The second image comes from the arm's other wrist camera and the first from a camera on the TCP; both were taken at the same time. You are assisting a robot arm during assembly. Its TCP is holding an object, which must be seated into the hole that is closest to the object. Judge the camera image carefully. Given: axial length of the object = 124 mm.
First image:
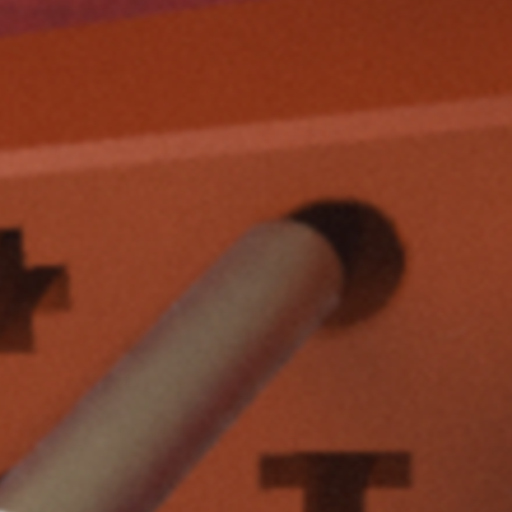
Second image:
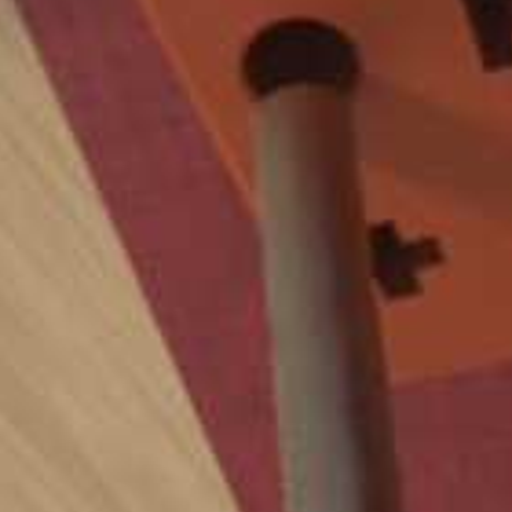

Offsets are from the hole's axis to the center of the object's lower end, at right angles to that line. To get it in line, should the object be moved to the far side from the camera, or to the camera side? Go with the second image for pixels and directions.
To the camera side, 4 mm.

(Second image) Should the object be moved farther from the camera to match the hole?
No

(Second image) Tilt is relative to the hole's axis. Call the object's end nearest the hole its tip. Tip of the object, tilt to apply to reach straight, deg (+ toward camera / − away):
-11°

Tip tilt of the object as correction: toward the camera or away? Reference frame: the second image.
As correction, the tip should be tilted 11° away from the camera.

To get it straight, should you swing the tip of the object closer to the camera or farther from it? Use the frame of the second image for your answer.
farther

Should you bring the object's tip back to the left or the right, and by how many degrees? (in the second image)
The right, 6°
